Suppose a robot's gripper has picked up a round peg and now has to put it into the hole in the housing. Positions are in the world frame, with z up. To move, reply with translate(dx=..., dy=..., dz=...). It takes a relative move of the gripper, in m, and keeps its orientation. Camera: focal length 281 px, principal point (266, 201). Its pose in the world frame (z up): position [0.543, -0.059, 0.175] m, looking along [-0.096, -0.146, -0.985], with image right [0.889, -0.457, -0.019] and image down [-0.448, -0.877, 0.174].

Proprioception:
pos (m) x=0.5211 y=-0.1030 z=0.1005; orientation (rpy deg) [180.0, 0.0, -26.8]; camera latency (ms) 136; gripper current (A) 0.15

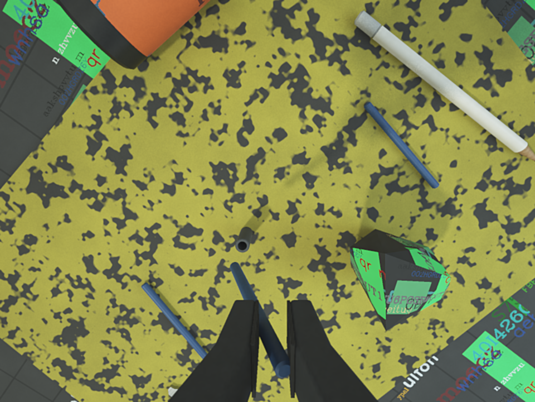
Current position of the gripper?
x=0.5211 y=-0.1030 z=0.1005
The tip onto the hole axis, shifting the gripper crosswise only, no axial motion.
translate(dx=0.0006, dy=-0.0003, dz=0.0000)
